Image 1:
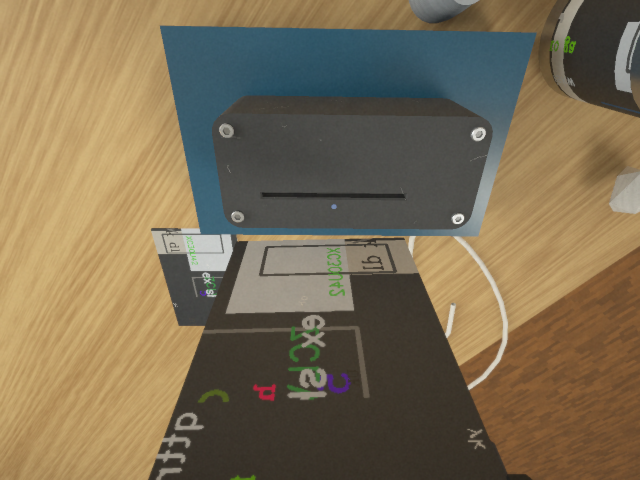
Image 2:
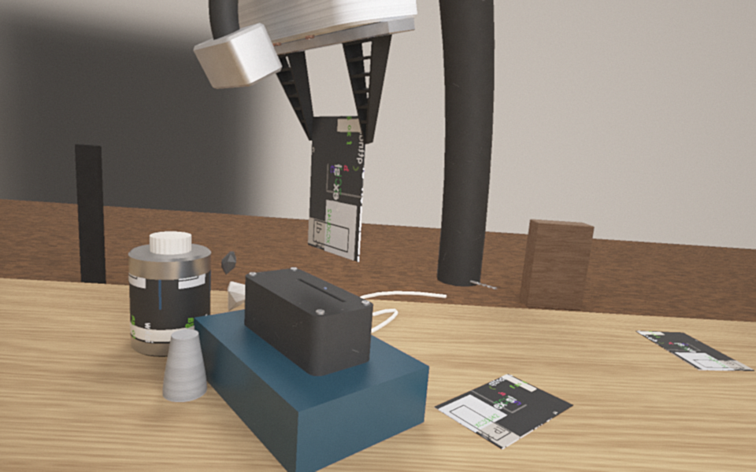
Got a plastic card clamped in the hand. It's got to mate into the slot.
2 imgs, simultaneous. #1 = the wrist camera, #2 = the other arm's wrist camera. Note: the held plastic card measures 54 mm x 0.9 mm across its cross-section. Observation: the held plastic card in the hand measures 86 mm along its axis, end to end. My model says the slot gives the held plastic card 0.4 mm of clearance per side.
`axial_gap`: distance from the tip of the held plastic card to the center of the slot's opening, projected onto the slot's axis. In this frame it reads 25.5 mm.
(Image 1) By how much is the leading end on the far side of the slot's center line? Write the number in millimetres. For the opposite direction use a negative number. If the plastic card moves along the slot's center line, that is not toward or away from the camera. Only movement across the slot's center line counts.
+3.7

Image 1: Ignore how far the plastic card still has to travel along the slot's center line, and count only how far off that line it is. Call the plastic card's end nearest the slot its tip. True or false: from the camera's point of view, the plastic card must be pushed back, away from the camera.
False

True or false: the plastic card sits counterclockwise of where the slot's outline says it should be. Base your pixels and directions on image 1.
True.

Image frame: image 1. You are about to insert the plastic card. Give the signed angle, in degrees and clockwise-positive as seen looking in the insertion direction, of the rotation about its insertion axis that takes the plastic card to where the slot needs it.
+2°

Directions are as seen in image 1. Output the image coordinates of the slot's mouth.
(334, 196)

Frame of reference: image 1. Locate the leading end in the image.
(320, 240)

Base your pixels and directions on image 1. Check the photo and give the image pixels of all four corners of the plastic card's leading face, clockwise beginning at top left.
(240, 240), (399, 237), (399, 239), (241, 243)

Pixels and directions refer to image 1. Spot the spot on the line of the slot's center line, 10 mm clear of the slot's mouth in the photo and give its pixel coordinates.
(335, 207)

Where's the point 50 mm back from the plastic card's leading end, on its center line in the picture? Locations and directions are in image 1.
(323, 370)

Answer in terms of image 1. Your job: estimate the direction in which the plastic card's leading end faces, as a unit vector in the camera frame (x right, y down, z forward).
[-0.02, -0.52, 0.85]

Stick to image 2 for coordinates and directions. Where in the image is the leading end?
(331, 252)

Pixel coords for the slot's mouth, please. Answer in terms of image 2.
(319, 289)

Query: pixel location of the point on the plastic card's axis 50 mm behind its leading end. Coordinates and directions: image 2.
(335, 175)

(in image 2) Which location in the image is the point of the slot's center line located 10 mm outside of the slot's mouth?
(320, 274)

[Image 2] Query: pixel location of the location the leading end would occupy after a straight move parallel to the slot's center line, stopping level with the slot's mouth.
(329, 290)

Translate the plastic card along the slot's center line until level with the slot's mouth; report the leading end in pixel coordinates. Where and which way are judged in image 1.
(320, 205)

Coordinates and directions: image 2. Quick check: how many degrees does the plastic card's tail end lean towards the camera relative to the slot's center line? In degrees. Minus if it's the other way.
0
